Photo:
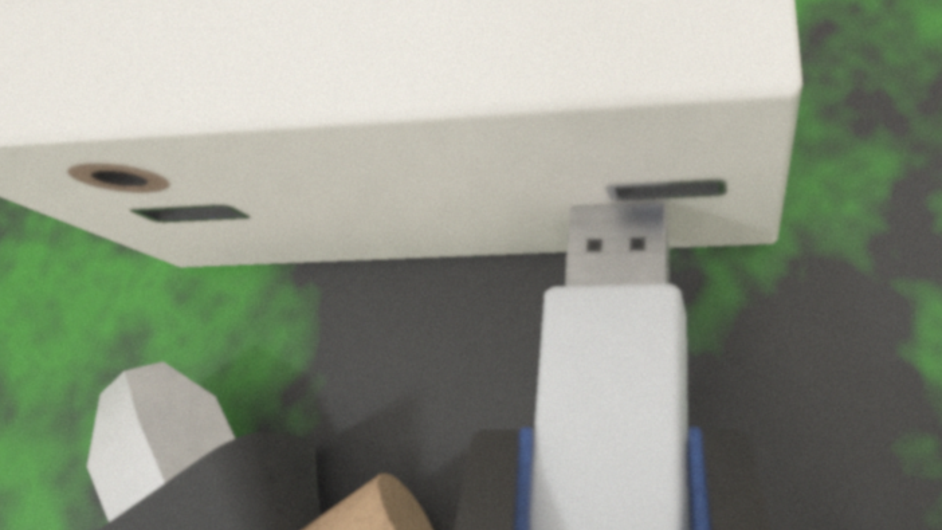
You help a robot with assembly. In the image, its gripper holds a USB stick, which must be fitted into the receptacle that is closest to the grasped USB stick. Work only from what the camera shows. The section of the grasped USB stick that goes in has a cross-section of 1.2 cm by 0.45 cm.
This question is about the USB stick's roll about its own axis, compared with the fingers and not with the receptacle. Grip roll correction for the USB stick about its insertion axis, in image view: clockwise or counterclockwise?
clockwise

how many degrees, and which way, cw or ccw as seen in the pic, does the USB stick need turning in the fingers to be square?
10° cw

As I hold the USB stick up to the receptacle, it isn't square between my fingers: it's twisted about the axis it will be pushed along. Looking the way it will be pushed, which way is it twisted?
Counterclockwise

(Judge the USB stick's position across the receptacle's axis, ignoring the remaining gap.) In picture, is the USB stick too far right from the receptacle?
No

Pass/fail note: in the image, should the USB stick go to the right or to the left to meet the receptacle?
To the right

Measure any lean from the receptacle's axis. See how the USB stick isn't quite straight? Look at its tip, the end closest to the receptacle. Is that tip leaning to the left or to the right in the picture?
Right

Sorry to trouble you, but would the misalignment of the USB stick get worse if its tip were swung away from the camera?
Yes

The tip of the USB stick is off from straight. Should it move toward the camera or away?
toward

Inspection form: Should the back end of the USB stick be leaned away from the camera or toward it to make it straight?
The back end should be leaned 10° away from the camera.

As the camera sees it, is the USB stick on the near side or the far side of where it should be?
the far side
